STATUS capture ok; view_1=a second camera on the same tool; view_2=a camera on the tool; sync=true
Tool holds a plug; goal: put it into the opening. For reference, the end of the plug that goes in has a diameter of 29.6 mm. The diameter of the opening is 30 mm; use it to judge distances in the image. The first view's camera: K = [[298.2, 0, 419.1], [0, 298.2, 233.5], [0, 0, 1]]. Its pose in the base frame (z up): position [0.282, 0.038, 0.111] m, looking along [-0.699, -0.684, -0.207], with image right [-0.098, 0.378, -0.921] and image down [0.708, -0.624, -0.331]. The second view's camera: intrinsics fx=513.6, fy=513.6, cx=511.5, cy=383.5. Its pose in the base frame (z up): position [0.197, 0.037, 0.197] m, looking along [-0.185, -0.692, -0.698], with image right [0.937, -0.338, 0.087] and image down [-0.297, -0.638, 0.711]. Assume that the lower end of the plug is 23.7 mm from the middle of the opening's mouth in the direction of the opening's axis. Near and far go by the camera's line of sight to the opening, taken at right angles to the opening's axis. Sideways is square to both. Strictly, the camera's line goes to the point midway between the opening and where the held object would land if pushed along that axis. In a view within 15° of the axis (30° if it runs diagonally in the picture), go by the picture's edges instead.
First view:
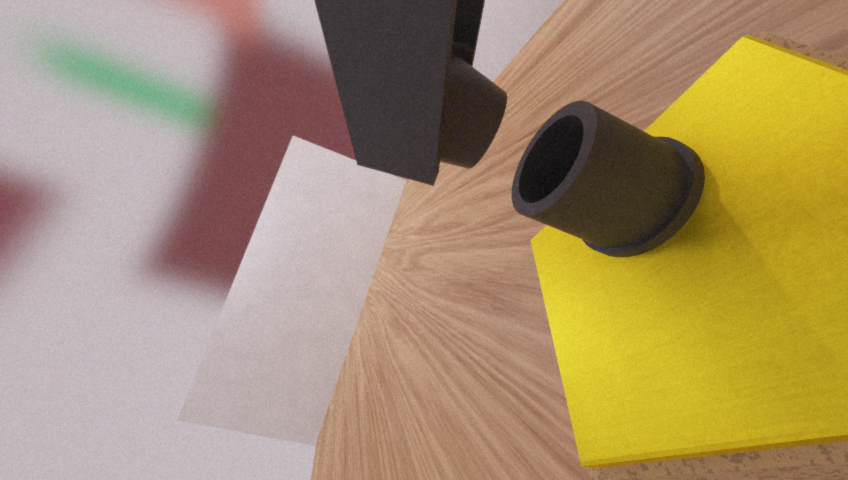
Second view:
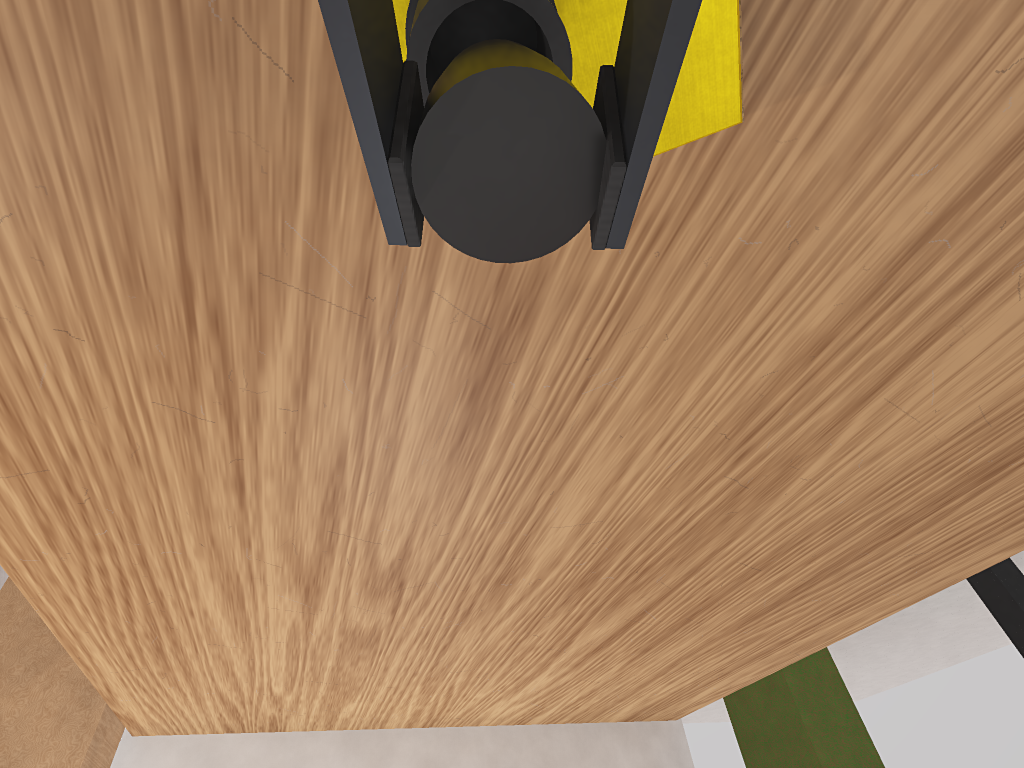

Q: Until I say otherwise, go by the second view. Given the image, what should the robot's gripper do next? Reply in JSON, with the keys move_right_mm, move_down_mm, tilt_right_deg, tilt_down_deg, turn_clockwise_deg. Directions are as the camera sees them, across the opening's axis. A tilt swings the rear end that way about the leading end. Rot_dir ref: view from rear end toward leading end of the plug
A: {"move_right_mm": -0.1, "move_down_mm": 0.1, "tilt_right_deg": 0, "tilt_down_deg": 0, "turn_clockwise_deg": 0}
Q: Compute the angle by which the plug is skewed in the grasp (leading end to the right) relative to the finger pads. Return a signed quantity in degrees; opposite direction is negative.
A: -5
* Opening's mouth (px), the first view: (546, 160)
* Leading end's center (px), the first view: (484, 131)
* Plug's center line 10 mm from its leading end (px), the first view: (455, 118)
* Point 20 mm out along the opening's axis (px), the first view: (494, 135)
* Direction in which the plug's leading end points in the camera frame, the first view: [0.92, 0.33, 0.21]
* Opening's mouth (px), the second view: (490, 77)
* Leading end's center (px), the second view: (497, 110)
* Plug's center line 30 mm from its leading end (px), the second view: (510, 173)
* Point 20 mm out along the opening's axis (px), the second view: (496, 105)
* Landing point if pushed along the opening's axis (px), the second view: (490, 76)
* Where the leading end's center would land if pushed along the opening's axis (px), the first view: (547, 160)
